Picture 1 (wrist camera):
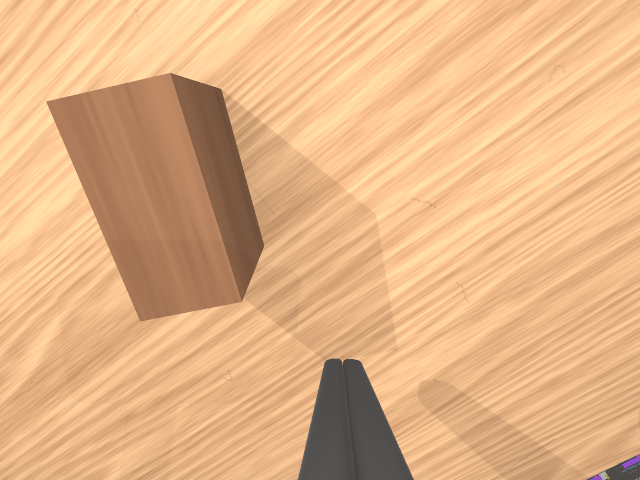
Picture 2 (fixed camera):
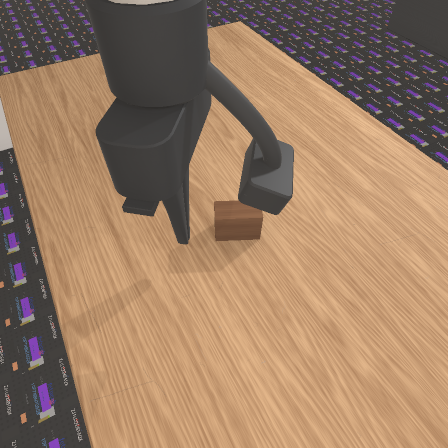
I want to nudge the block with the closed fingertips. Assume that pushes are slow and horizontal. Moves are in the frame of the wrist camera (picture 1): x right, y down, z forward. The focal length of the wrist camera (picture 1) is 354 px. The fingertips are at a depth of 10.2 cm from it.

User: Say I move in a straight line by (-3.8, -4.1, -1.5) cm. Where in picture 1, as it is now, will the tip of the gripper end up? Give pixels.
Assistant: (191, 225)

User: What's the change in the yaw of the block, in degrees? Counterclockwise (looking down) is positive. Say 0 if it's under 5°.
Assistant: 0

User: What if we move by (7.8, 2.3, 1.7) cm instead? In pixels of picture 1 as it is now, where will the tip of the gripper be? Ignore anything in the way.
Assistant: (571, 421)

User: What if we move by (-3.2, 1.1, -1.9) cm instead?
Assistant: (210, 447)
